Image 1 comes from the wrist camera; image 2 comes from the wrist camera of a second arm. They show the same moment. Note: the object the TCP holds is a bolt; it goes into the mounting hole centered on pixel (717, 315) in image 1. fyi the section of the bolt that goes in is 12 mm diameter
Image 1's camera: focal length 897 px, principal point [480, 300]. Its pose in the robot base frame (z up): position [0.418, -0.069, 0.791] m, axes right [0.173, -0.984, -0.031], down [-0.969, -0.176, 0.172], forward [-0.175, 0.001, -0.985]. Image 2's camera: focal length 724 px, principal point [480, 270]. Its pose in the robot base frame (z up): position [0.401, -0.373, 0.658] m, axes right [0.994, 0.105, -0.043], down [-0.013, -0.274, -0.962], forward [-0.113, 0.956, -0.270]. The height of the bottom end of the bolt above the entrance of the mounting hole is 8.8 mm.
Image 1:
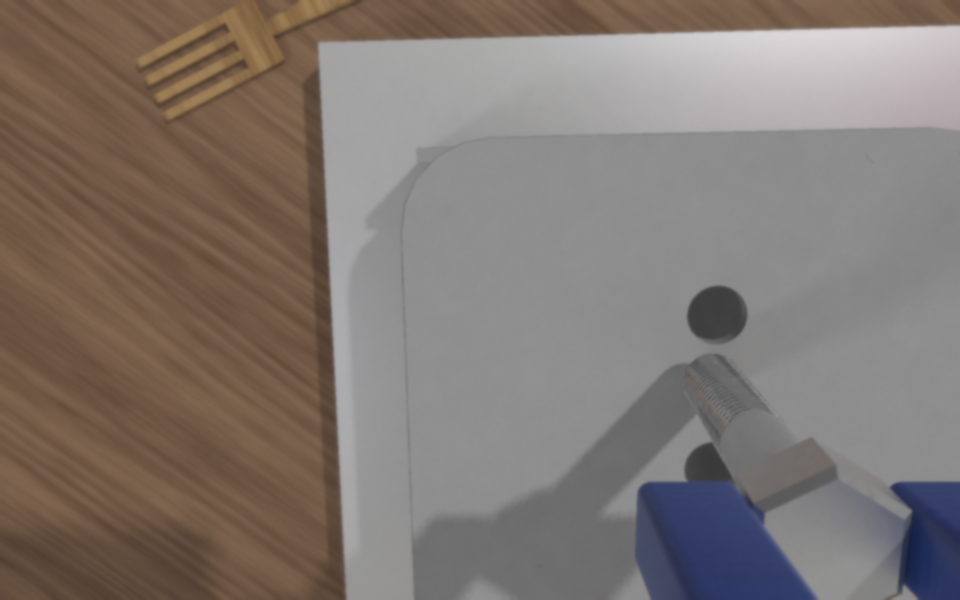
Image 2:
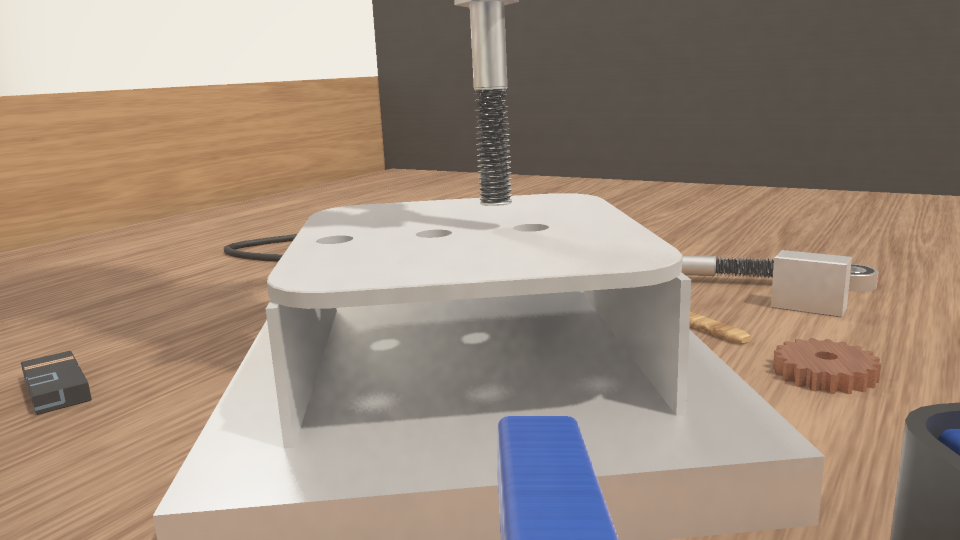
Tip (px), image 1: [711, 380]
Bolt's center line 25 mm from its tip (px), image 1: [736, 416]
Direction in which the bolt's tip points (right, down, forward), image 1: [0.07, -0.18, 0.98]
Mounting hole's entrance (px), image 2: [530, 227]
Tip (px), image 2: [496, 203]
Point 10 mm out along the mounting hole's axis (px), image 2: [530, 199]
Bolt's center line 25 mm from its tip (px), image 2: [492, 132]
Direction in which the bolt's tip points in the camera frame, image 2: [0.05, 0.97, 0.23]
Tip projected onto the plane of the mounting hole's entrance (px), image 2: [496, 227]
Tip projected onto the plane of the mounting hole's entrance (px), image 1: [702, 369]
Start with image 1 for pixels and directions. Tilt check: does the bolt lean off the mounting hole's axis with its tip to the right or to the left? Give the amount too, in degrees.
Right, 2°
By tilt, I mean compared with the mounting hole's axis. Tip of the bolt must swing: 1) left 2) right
1
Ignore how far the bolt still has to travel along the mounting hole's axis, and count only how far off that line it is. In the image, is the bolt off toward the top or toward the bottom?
Bottom
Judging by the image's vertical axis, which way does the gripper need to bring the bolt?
Up
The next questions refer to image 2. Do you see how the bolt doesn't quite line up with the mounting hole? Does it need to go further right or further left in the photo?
It needs to go further right.
